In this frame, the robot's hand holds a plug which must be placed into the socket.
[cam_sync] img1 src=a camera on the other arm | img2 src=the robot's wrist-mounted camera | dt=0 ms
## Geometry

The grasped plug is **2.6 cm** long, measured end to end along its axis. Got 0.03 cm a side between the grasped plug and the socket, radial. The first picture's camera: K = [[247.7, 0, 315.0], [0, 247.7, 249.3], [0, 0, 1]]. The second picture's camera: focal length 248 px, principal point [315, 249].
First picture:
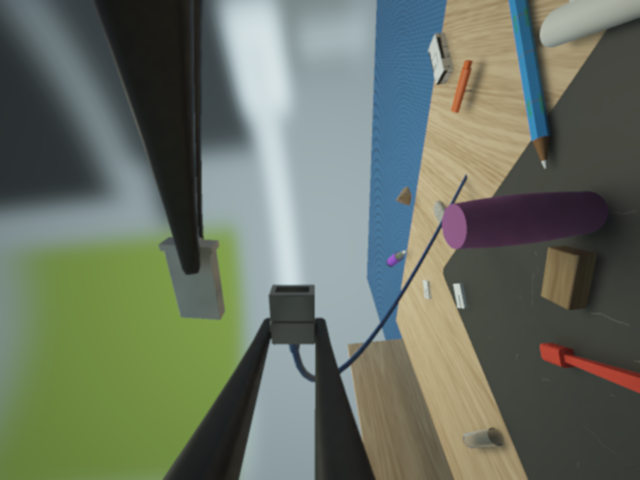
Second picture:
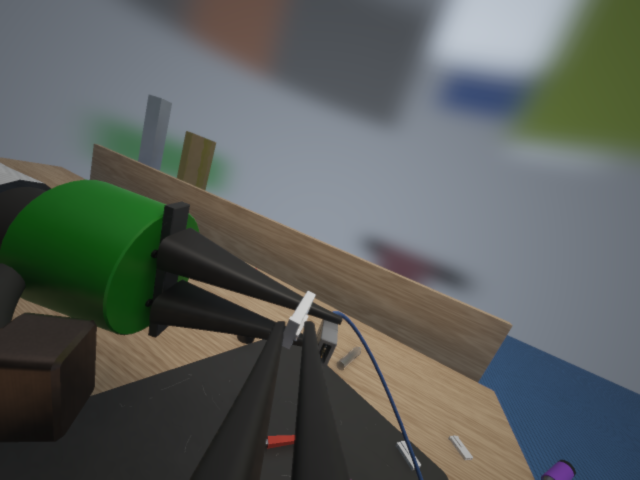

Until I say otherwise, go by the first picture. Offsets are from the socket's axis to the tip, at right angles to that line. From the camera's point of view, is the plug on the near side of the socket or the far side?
The near side.
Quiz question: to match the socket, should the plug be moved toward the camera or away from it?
Away from it
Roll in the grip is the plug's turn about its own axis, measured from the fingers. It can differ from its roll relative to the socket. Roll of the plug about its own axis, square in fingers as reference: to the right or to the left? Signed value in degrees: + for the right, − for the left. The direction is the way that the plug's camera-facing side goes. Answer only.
-21
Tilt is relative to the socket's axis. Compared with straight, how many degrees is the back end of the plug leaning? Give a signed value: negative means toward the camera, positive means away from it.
-8°
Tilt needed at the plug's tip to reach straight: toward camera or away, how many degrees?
Toward, 8°
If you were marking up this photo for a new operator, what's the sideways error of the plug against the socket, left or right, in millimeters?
Left, 31.6 mm
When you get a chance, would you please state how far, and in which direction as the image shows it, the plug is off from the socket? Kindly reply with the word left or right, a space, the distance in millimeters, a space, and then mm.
left 31.6 mm
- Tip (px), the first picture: [203, 314]
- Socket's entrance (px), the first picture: [292, 289]
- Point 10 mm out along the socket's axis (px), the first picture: [291, 266]
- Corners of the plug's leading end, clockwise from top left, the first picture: [187, 308], [225, 311], [220, 320], [180, 318]
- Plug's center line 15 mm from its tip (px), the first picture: [196, 276]
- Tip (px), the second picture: [307, 302]
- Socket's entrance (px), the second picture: [323, 353]
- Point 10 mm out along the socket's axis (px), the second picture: [321, 367]
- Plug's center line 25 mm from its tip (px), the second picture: [290, 332]
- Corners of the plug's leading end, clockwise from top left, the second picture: [307, 290], [315, 294], [307, 313], [299, 309]
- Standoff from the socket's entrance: 0.8 mm
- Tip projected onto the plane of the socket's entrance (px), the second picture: [307, 301]
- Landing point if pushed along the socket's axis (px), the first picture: [203, 316]
